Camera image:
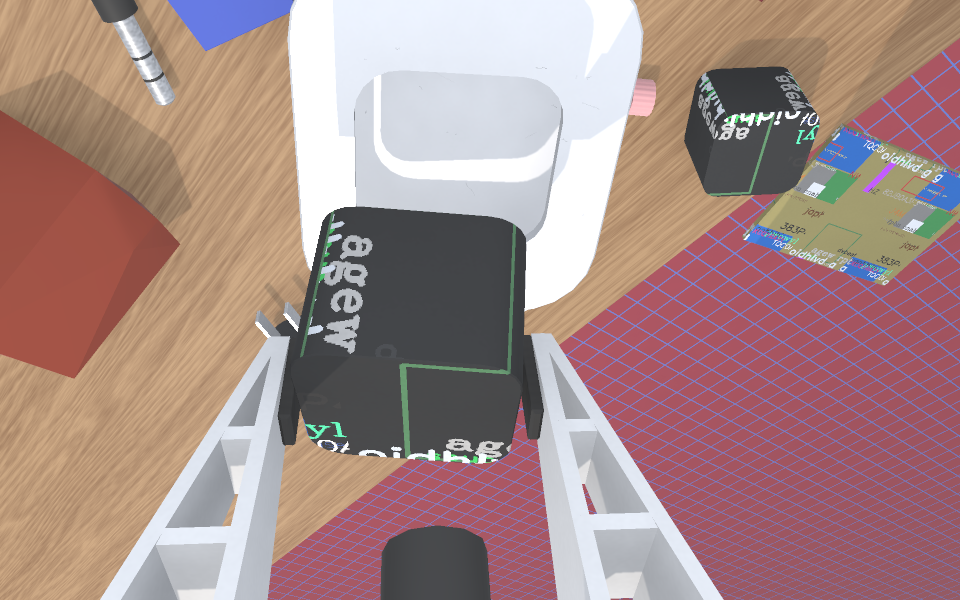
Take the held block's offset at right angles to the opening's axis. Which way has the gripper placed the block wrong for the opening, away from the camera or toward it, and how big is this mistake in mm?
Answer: Away from the camera, 7.5 mm.
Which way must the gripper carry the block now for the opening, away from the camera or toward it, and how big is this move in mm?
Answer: Toward the camera, 7.5 mm.
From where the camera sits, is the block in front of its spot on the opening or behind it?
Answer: behind
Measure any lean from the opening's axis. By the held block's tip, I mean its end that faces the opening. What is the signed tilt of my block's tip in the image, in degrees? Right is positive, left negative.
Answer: 7°
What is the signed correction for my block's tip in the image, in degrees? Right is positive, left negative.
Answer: -7°
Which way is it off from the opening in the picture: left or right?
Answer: Left
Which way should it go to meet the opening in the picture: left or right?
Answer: Right
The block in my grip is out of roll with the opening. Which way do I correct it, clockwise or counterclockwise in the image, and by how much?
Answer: Clockwise, by 2°.
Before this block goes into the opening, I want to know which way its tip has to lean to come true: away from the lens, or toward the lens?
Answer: Away from the lens
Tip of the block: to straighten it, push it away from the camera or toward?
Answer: Away
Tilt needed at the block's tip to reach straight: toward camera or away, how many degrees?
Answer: Away, 14°
